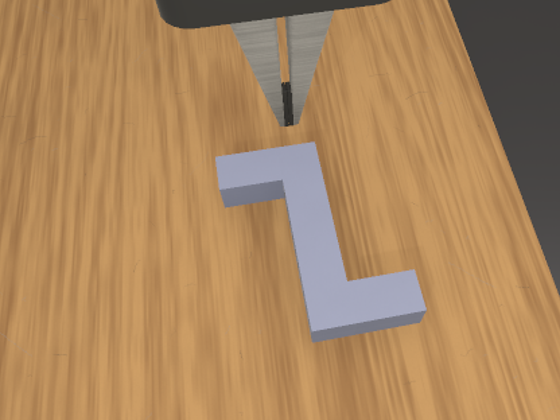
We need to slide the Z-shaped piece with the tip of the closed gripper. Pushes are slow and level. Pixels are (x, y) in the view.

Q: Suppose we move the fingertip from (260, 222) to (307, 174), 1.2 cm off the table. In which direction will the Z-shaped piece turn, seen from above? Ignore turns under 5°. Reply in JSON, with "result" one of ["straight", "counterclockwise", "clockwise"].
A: {"result": "clockwise"}
